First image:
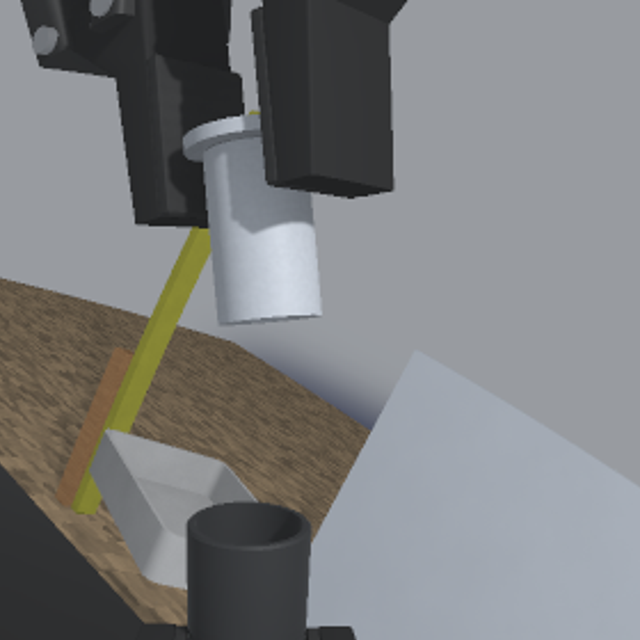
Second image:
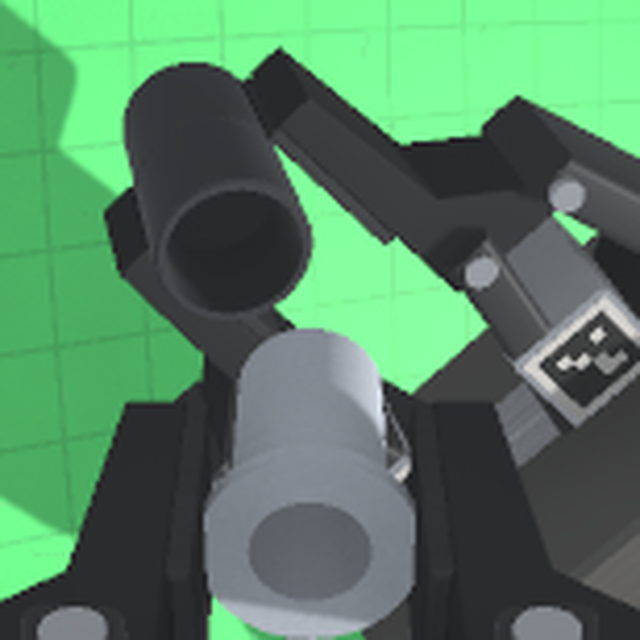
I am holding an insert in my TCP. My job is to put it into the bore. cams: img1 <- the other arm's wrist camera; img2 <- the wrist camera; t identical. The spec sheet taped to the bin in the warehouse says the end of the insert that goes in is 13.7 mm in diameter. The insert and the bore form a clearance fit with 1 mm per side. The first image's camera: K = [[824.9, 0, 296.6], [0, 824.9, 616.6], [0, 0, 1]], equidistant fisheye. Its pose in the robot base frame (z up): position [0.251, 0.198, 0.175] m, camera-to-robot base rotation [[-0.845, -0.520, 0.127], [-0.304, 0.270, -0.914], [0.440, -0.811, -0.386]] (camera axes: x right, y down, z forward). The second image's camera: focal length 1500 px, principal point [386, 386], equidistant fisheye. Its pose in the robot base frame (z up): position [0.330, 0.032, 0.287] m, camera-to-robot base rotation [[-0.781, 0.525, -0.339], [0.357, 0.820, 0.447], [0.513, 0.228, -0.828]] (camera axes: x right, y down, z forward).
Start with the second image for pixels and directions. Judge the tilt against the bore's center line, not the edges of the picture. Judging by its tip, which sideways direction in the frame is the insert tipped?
Right

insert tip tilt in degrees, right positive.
11

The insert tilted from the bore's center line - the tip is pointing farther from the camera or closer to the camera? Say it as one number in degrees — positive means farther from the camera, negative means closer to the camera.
+7

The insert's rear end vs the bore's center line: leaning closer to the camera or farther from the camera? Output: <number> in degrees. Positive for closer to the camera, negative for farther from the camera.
+7
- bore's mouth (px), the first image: [249, 522]
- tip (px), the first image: [270, 320]
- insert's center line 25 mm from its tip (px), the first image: [253, 139]
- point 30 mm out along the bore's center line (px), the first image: [254, 314]
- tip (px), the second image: [309, 390]
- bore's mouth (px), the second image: [234, 252]
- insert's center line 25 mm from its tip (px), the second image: [309, 547]
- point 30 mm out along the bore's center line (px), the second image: [288, 401]
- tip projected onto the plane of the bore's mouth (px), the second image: [254, 246]
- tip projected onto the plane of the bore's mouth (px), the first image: [263, 525]

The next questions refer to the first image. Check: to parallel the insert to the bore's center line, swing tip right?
no

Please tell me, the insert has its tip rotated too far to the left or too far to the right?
Too far to the right.
